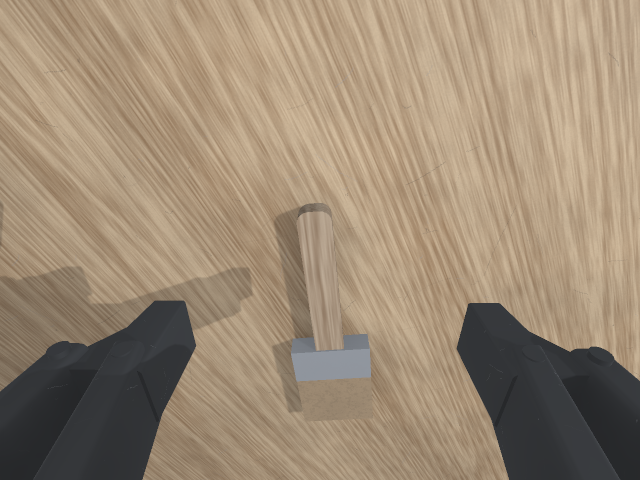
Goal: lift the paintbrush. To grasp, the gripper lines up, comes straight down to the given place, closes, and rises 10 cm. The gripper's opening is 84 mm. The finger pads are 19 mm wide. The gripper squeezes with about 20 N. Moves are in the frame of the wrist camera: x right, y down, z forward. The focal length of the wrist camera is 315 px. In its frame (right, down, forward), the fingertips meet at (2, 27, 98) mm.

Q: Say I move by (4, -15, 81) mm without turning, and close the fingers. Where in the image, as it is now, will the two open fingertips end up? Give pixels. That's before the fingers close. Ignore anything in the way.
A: (255, 261) and (404, 261)

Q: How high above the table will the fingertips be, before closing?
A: 5 mm

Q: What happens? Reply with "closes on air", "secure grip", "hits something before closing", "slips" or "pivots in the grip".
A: secure grip

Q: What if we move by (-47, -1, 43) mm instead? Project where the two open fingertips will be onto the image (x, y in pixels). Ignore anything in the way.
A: (125, 297) and (312, 299)

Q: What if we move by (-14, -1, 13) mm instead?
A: (166, 312) and (405, 314)

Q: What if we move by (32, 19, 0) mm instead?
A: (294, 384) and (567, 388)

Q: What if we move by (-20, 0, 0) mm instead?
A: (128, 324) and (397, 327)
